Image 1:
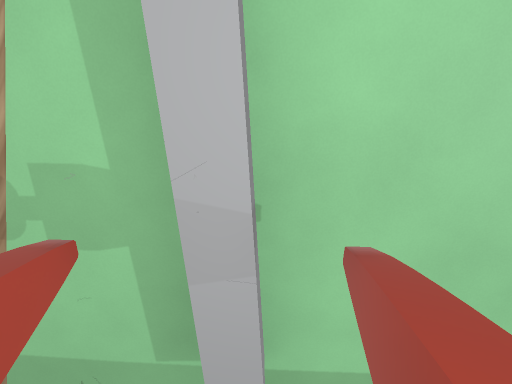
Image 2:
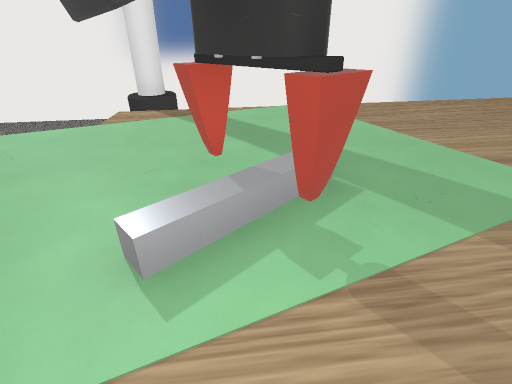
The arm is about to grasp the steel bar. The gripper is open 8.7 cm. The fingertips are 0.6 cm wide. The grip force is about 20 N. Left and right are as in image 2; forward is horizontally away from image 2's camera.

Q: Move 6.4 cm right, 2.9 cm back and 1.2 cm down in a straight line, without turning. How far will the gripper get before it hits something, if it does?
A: About 3.3 cm
